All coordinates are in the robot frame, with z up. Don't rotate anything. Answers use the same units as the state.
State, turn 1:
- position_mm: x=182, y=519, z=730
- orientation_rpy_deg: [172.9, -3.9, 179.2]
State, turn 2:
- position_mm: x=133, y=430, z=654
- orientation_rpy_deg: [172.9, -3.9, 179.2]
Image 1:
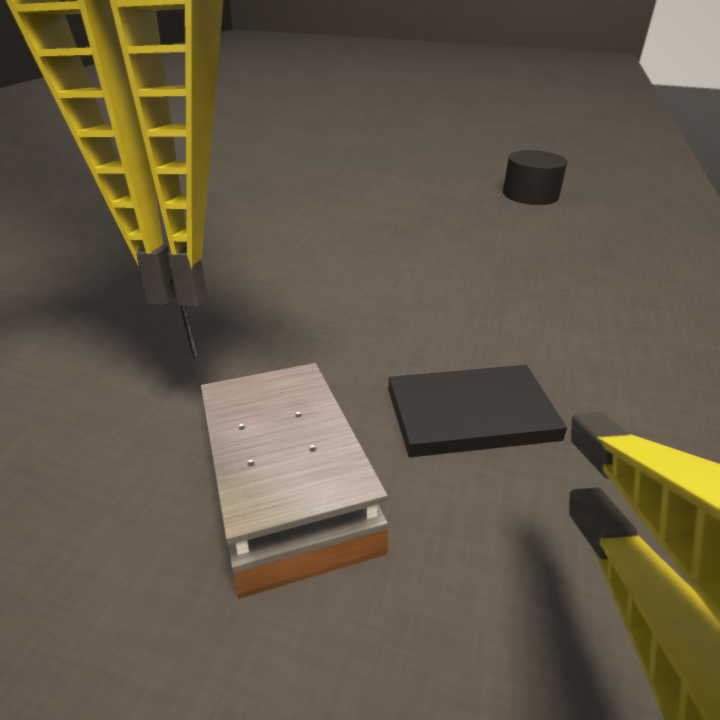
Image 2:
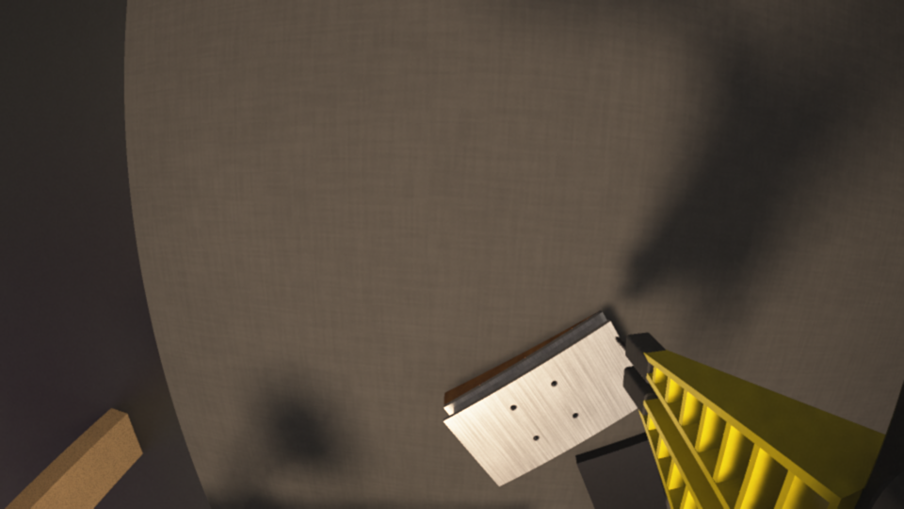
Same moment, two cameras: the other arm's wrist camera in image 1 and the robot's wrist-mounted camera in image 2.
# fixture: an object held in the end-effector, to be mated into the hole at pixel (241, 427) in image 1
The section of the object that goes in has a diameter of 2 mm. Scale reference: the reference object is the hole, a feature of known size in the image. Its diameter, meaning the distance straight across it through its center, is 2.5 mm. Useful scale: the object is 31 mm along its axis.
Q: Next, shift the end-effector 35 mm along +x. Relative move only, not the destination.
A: x=35, y=0, z=0

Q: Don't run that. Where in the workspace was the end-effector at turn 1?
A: x=182, y=519, z=730

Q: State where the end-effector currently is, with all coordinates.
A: x=133, y=430, z=654
